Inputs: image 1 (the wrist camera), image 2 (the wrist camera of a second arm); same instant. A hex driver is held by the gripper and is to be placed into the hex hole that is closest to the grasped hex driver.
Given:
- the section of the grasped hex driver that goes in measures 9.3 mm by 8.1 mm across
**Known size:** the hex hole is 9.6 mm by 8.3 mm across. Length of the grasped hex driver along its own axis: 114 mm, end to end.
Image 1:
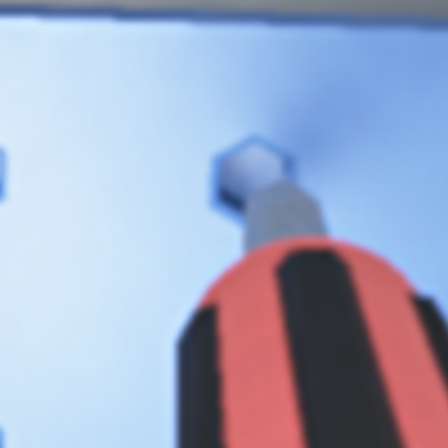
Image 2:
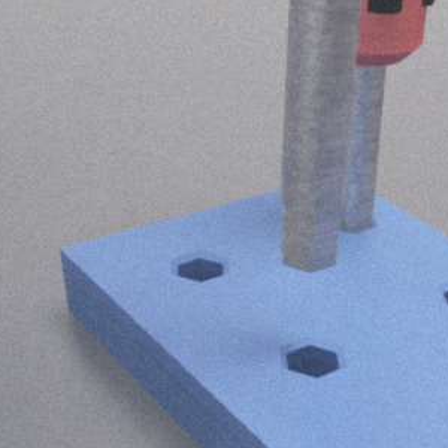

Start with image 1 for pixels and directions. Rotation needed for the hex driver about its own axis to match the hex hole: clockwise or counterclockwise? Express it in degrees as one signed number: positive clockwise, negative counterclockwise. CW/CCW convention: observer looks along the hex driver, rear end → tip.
-2

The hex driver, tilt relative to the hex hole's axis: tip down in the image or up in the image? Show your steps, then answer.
Tip at (280, 216)
50 mm back along its center line: (310, 367)
If it were straight, that would be at (309, 350)
The difference has a component of 17.6 px down in the image
At about 11.24 px/mm, that's 17.6 / 11.24 = 1.6 mm
Its rear end leans asin(1.6 / 50) = 2° that way, so its tip points up in the image
Answer: up

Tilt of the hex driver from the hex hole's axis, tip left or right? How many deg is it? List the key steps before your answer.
Tip at (280, 216)
50 mm back along its center line: (310, 367)
If it were straight, that would be at (309, 350)
The difference has a component of 1.8 px right
At about 11.83 px/mm, that's 1.8 / 11.83 = 0.2 mm
Its rear end leans asin(0.2 / 50) = 0° that way
Answer: 0 degrees

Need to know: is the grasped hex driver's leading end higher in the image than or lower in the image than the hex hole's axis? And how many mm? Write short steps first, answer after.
Tip at (280, 216), hex hole at (252, 183)
Gap along the axis ≈ 16.4 mm
Pushed straight in, it lands at (273, 185)
Its miss has a component of 1.3 px down in the image
Scale that way ≈ 8.23 px/mm
Offset = 1.3 / 8.23 = 0.2 mm
Answer: 0.2 mm lower
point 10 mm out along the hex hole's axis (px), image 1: (255, 202)
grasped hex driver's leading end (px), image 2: (307, 260)
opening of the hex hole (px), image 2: (312, 356)
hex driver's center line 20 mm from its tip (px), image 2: (316, 133)
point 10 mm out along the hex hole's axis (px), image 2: (315, 303)
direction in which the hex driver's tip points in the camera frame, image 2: [-0.09, 0.81, 0.58]
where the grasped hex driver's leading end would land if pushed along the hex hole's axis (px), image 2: (304, 348)
